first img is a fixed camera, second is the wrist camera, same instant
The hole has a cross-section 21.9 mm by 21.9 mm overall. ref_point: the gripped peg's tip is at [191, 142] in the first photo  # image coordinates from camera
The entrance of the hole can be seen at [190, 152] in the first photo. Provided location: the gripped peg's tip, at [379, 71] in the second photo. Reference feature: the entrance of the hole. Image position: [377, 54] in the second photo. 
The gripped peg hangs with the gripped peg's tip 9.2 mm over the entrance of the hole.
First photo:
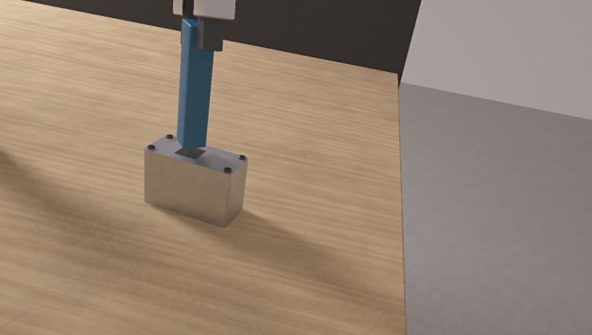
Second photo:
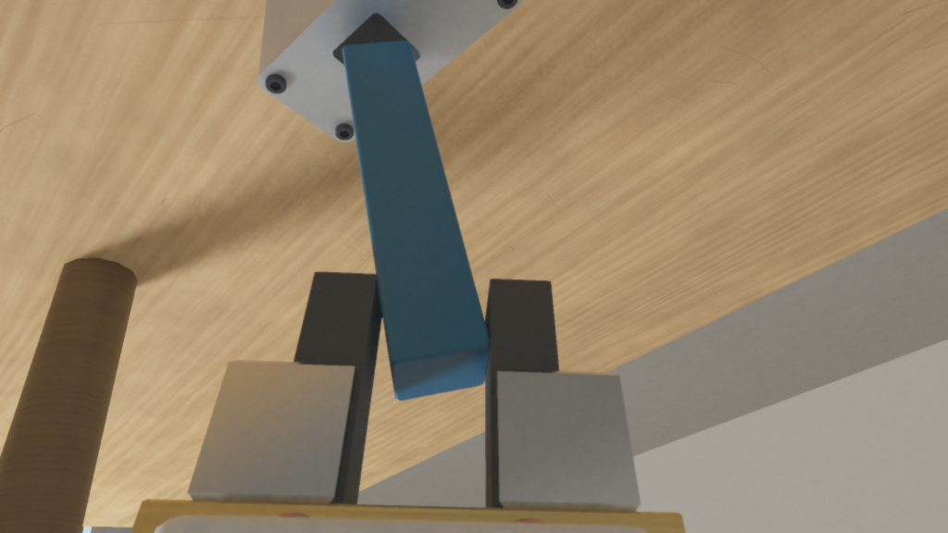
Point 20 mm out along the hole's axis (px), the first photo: [191, 132]
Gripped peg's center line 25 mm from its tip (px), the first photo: [192, 118]
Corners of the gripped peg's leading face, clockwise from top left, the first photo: [176, 138], [197, 136], [205, 147], [183, 149]
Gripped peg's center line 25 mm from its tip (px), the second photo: [389, 121]
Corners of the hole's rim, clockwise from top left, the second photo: [330, 53], [376, 10], [423, 55], [378, 92]
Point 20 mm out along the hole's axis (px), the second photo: [380, 91]
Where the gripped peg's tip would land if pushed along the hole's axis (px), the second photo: [377, 54]
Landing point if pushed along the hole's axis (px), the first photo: [190, 152]

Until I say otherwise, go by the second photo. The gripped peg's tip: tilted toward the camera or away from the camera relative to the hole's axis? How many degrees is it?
Toward, 0.6°

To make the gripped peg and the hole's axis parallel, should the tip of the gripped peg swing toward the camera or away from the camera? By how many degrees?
Away, 0.6°

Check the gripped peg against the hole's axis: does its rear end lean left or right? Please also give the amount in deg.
Right, 3.8°
